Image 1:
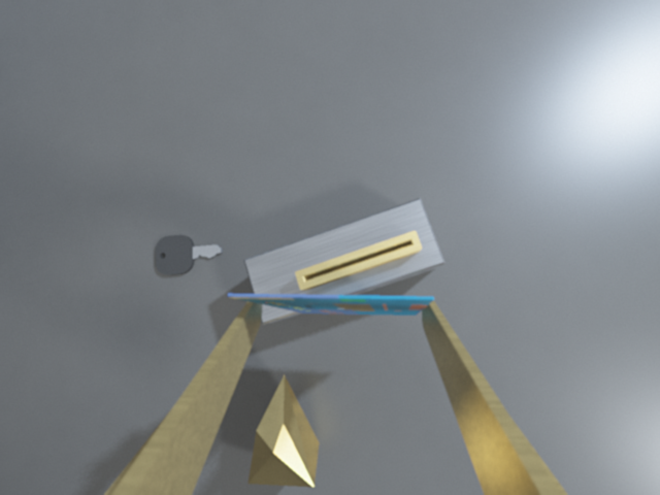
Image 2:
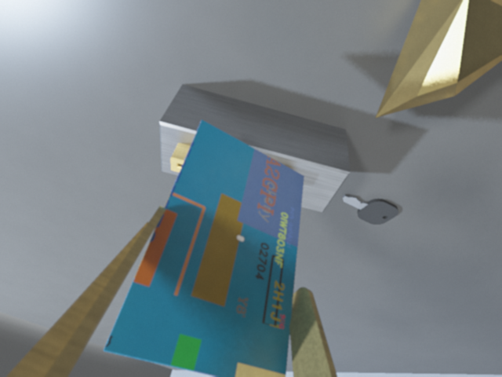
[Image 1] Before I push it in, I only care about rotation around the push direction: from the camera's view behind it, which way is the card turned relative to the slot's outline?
Clockwise

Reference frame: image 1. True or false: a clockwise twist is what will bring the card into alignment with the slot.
False

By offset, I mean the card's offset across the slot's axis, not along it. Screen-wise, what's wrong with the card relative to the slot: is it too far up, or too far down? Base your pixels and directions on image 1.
It's too far down on the screen.

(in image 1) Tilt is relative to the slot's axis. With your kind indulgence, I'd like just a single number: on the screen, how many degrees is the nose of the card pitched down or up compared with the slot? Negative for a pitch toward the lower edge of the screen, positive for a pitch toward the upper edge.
-5°

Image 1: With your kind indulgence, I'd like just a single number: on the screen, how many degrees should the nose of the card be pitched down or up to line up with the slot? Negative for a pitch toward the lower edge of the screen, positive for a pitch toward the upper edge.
+5°

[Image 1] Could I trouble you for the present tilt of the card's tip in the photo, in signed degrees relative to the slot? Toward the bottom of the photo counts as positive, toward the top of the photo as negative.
+5°
